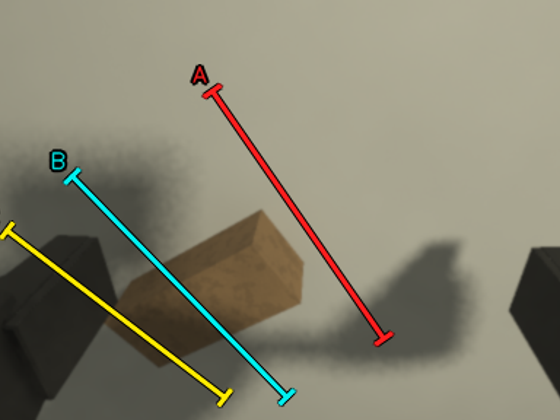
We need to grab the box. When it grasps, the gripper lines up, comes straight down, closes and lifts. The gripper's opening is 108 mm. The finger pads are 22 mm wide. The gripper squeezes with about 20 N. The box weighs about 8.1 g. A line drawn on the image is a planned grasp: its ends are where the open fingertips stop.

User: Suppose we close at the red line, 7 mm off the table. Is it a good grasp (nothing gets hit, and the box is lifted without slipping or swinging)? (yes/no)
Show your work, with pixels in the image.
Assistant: Open fingertips: (212, 91) and (383, 338)
Way in: clear.
The fingers overlap it by 14 mm from their tips.
They meet a corner or a slope.
That's too steep for friction to hold.
Answer: no
